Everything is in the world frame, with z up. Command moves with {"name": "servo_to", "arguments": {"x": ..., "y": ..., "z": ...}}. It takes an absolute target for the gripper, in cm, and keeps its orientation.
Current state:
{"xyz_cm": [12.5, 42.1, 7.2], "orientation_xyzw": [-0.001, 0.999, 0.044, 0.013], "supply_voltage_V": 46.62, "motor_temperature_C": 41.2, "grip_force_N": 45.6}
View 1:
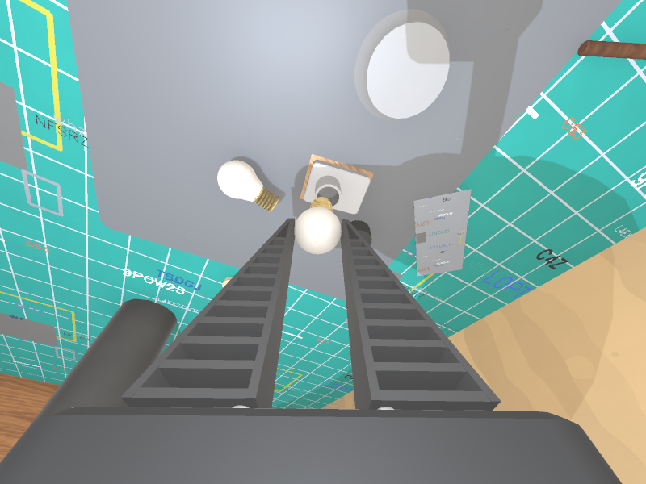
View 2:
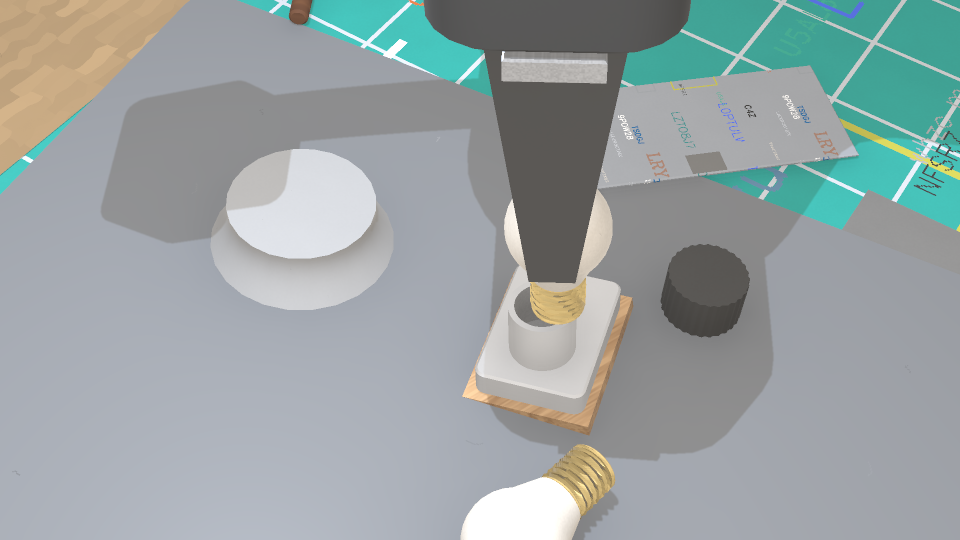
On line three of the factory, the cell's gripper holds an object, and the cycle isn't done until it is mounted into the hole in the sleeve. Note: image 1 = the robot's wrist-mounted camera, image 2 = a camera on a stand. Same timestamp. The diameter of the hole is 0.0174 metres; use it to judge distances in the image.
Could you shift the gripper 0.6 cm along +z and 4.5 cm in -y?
{"name": "servo_to", "arguments": {"x": 12.5, "y": 37.6, "z": 7.8}}

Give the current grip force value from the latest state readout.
45.6 N
